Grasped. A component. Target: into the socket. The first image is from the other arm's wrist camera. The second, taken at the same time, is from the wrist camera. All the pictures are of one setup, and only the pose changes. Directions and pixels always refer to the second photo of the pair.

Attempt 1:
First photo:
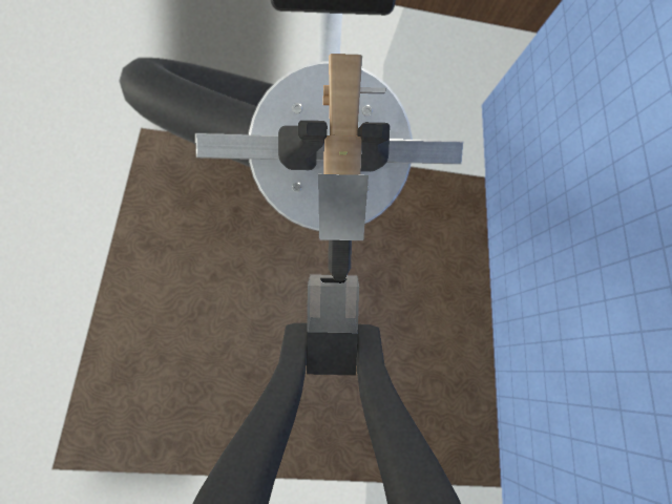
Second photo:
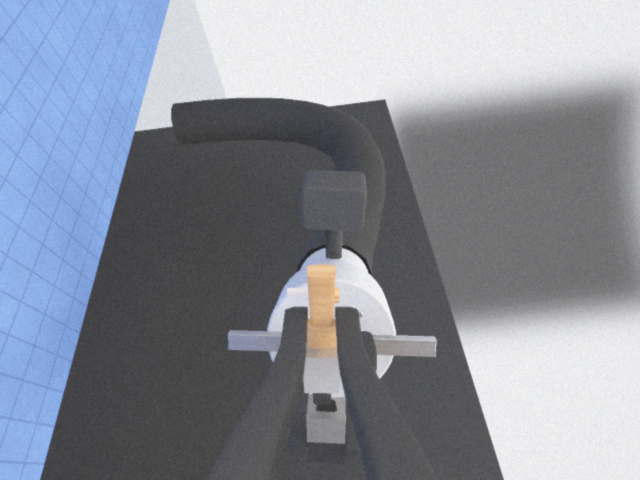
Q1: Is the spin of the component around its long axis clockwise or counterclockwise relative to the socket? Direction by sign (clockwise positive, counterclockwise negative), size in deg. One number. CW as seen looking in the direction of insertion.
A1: -2

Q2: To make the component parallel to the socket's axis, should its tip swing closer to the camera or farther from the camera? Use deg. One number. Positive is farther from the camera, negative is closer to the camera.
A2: 0

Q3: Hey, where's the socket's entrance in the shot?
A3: (326, 405)

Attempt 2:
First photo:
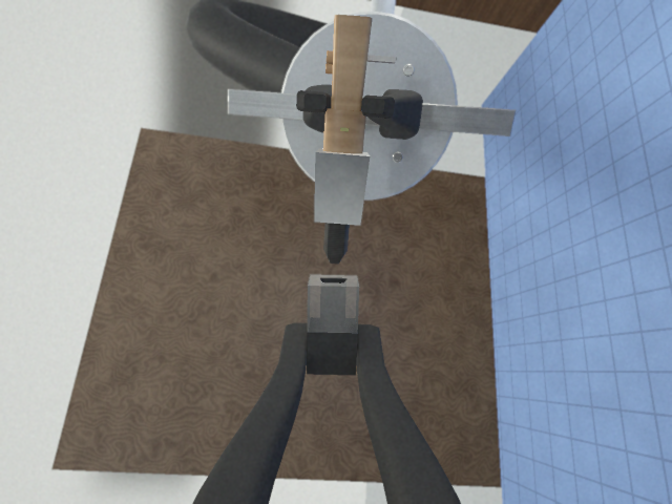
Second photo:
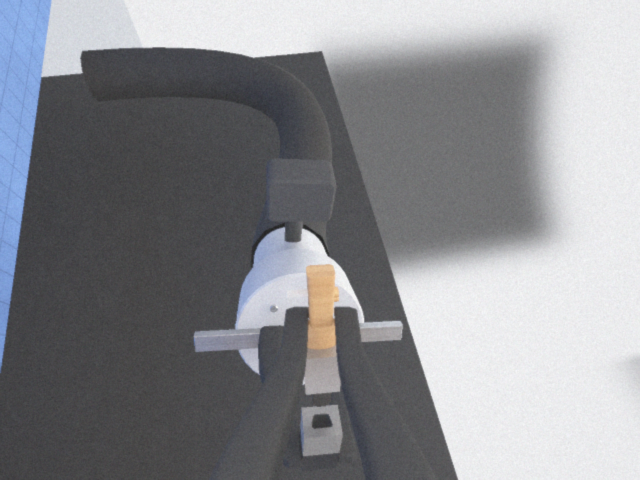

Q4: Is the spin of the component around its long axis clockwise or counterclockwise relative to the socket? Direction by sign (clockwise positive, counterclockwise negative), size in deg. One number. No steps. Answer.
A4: 1

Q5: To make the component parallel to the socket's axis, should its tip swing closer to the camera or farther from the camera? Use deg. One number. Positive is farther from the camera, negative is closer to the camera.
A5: 7

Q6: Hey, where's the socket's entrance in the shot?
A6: (321, 420)

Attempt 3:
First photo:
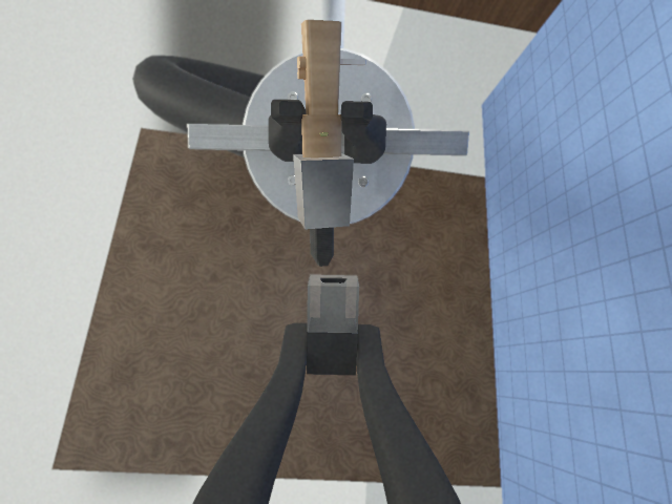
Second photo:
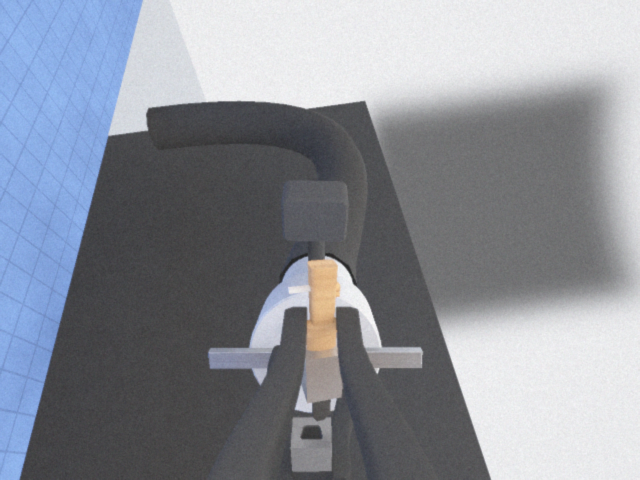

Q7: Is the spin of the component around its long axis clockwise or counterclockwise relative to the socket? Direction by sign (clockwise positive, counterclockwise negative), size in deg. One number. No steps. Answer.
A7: -15

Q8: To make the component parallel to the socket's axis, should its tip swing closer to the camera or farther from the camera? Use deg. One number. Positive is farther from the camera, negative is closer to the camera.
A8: 10

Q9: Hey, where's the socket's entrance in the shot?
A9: (311, 432)

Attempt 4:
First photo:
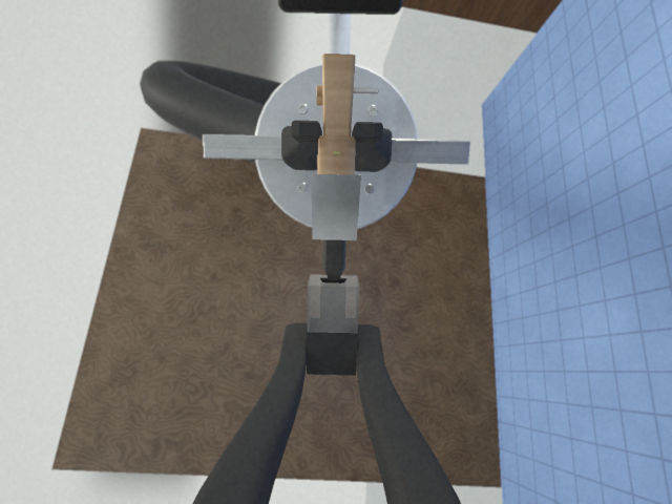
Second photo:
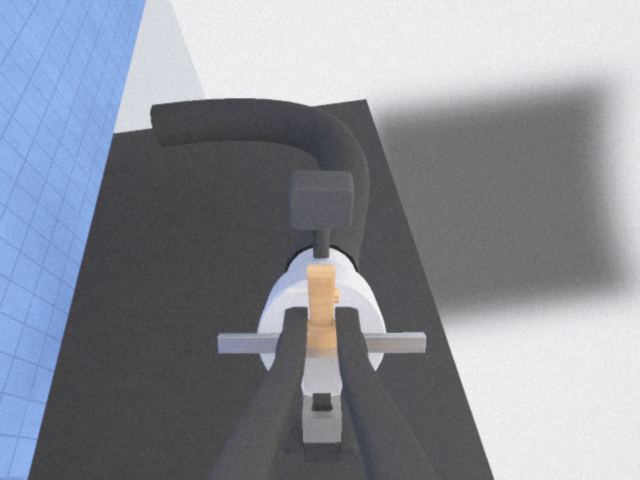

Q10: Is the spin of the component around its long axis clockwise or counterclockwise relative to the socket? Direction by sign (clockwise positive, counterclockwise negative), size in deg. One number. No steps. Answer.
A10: 0

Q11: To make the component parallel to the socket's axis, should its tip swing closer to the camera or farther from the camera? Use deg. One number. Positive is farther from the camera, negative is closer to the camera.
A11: 0

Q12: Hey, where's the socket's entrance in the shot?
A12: (321, 404)

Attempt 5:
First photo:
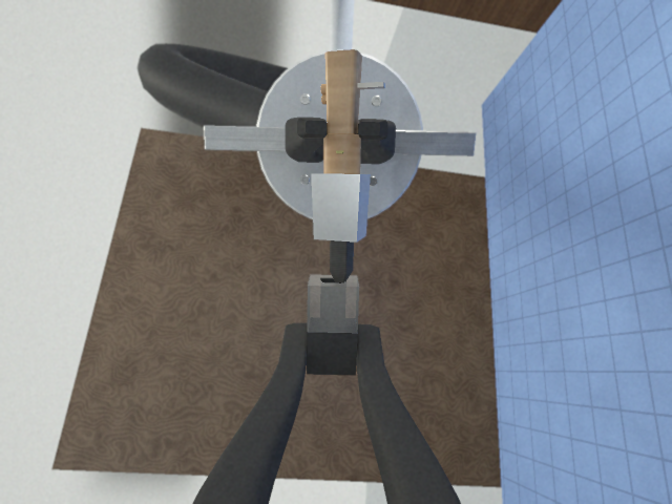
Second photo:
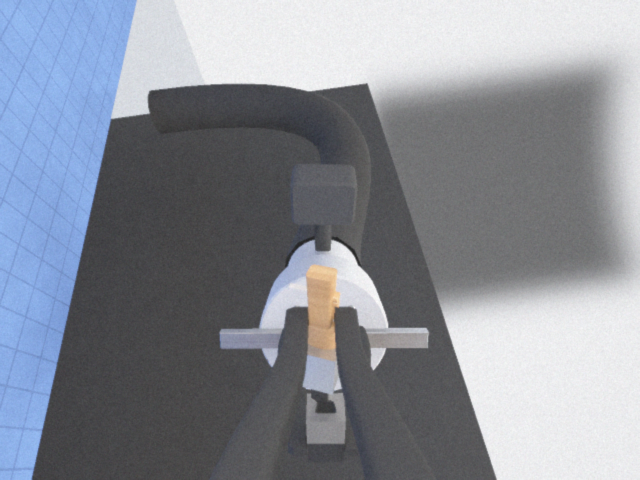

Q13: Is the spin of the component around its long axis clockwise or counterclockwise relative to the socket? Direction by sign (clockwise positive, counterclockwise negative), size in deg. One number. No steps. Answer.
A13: 17

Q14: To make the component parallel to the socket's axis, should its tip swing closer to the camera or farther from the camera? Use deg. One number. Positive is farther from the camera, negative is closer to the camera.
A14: 0

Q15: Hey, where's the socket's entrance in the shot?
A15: (325, 406)

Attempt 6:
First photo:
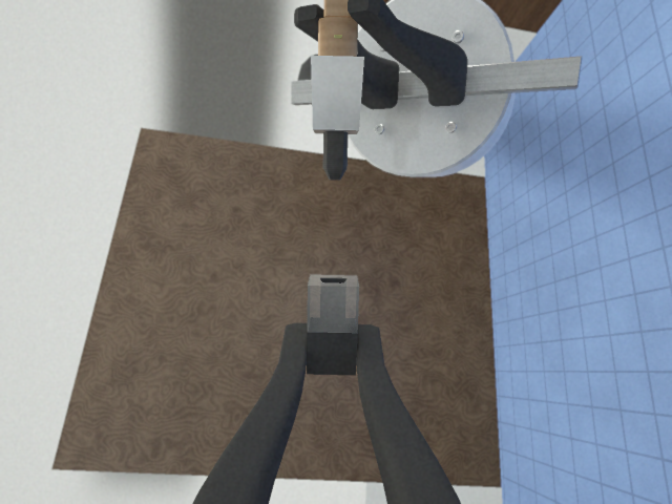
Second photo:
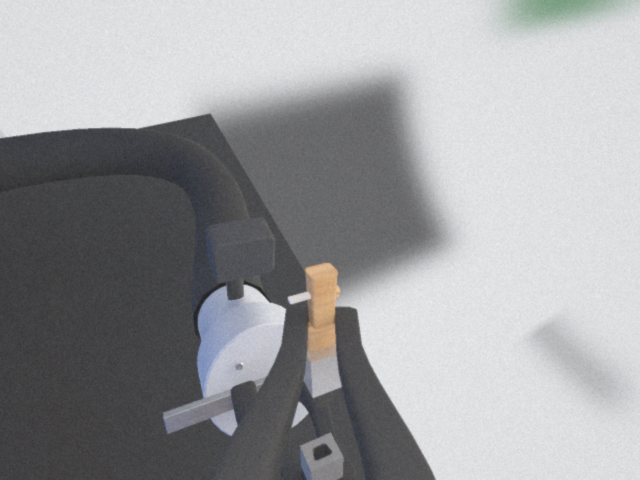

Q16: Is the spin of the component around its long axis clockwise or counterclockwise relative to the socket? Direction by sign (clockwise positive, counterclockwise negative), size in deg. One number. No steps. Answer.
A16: 0

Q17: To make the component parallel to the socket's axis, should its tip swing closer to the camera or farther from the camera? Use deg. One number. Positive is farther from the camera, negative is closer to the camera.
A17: 0

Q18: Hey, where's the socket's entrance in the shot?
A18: (321, 451)
